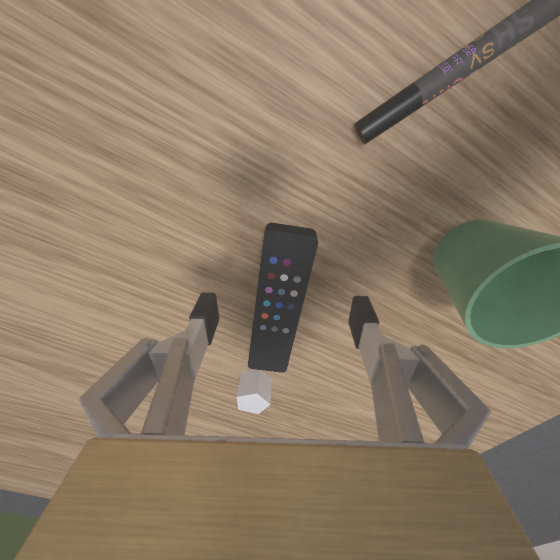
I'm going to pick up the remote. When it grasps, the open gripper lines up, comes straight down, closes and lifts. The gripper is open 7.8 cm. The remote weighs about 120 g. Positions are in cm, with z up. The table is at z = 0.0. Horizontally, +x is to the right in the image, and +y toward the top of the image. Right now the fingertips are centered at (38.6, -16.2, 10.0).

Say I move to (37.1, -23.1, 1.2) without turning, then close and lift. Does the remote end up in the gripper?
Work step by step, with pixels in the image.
Open fingertips: (231, 306) and (307, 308)
Their height above the table: 1.2 cm
Way in: clear.
The fingers overlap it by 0.6 cm from their tips.
Width at the pads: 4.7 cm
Once gripped, the pads press on it about 5° from head-on.
Weight: about 120 g
Center of mass: (277, 308), 0.3 cm horizontally from the middle of where it's gripped
The pads can hold that.
Answer: Yes.
